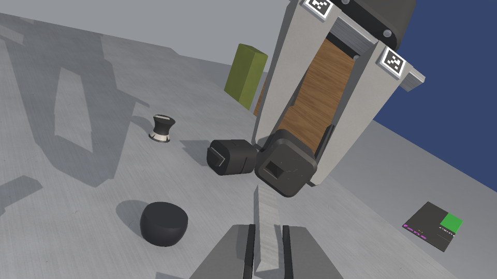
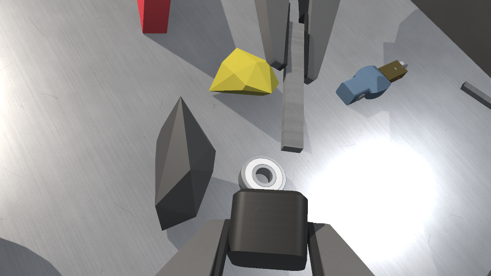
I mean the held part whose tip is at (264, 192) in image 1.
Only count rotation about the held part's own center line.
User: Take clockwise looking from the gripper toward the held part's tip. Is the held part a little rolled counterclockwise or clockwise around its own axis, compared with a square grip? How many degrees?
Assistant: clockwise, 23 deg
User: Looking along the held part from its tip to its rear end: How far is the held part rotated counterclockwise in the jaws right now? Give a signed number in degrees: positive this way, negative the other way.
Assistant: 23
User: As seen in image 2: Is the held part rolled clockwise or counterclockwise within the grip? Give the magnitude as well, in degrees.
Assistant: counterclockwise, 23 deg
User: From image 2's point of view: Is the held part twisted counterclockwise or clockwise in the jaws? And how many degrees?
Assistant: counterclockwise, 23 deg
